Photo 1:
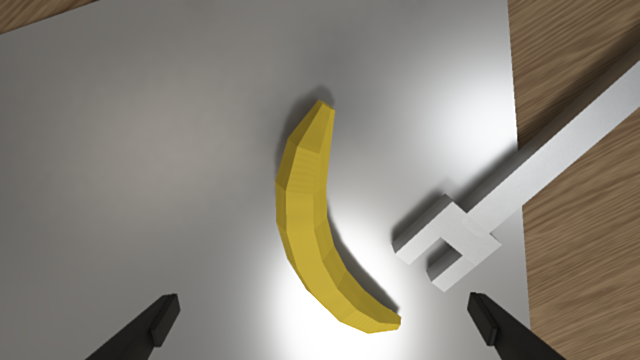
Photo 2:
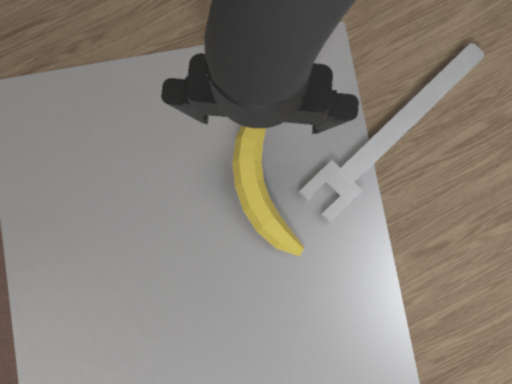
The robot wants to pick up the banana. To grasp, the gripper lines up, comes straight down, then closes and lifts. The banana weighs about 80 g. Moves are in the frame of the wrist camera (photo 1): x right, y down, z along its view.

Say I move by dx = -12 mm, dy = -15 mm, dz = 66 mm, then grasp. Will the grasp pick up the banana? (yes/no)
no

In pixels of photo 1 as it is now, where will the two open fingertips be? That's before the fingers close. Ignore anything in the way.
(209, 227) and (389, 226)

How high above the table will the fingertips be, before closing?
35 mm

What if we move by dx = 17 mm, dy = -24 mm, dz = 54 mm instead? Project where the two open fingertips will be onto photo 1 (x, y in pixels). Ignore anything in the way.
(259, 213) and (453, 211)

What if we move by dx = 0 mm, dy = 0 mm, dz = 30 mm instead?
(209, 275) and (435, 274)

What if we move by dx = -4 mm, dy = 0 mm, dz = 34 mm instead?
(204, 272) and (424, 271)

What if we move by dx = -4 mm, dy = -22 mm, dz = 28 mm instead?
(199, 225) and (429, 223)

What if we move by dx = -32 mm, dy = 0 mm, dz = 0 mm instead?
(82, 301) and (369, 300)
